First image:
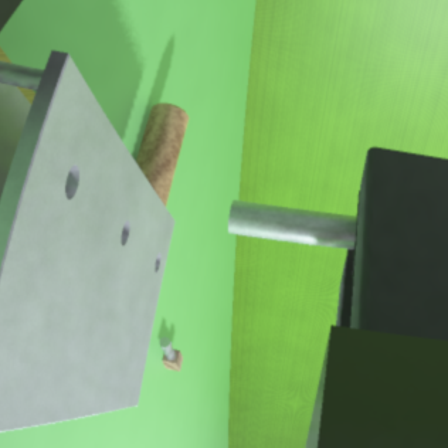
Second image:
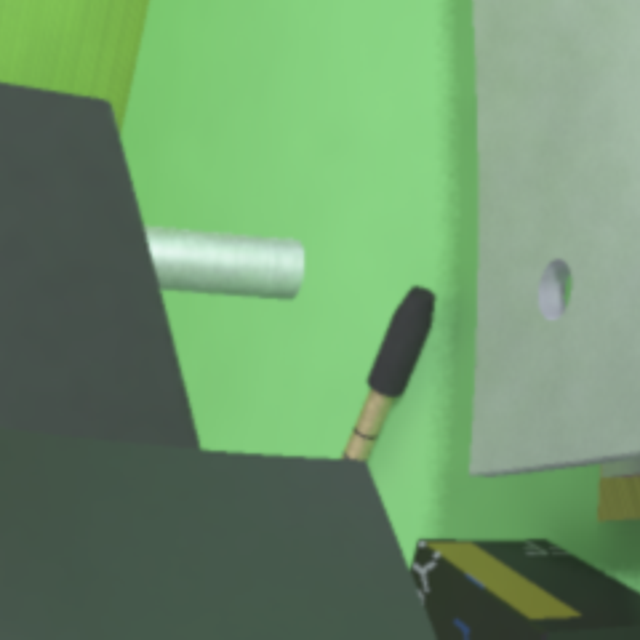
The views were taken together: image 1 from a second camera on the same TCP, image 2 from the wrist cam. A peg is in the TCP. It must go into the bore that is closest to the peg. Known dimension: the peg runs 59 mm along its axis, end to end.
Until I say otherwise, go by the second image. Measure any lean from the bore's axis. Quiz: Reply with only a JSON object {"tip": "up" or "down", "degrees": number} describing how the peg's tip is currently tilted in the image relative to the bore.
{"tip": "up", "degrees": 3}
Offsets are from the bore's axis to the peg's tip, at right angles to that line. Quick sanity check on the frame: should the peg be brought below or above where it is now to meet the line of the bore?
Above
